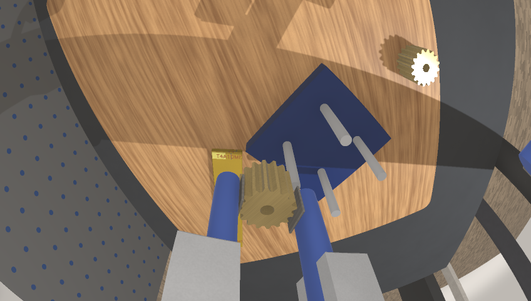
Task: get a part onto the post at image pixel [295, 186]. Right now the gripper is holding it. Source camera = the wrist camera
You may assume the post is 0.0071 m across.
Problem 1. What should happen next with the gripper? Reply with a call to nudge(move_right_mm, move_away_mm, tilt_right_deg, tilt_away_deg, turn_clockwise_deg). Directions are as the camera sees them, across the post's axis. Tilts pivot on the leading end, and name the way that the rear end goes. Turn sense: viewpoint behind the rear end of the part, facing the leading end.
nudge(17.9, 8.8, -2, -1, 0)

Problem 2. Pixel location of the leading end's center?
(264, 181)

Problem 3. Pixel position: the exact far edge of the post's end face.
(295, 190)

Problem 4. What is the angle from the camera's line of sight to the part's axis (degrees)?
40

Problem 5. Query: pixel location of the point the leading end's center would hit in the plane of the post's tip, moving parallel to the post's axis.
(264, 178)

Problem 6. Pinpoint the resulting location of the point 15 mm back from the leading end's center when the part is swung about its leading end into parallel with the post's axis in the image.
(265, 198)
